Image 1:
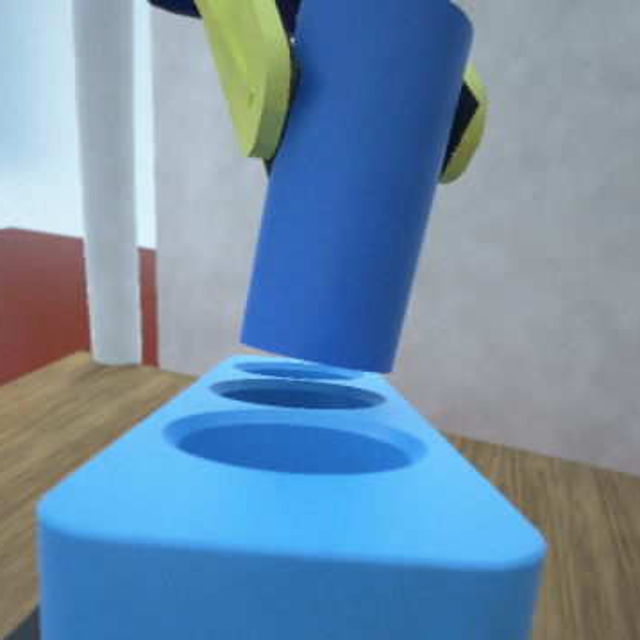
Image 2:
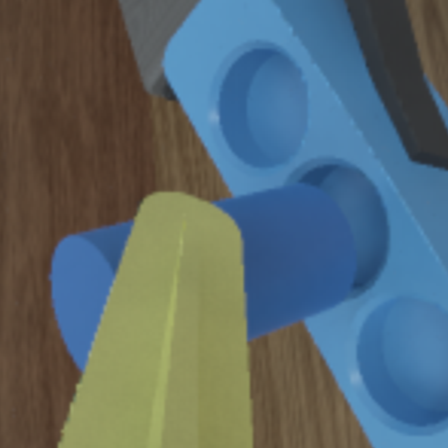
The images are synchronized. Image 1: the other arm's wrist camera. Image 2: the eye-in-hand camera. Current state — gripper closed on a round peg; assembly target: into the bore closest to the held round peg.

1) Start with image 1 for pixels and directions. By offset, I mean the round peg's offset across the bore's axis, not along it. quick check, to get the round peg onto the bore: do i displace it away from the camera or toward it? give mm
toward the camera, 2 mm

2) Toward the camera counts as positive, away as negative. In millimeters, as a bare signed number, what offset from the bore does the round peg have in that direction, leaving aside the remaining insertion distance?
-2

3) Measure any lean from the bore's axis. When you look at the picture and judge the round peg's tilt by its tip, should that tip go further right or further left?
The tip should go further right.

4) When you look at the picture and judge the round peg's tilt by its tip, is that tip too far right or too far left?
The tip is too far left.

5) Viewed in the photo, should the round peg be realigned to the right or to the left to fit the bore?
Left
